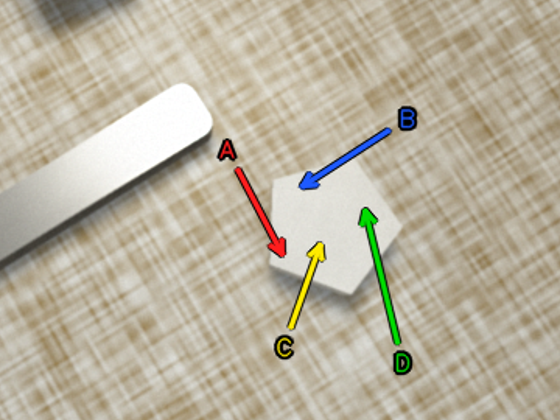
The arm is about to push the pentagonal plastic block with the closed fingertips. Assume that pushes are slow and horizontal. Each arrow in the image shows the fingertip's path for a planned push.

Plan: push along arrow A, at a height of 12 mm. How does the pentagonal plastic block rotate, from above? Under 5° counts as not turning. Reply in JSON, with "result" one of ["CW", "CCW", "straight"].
{"result": "CCW"}
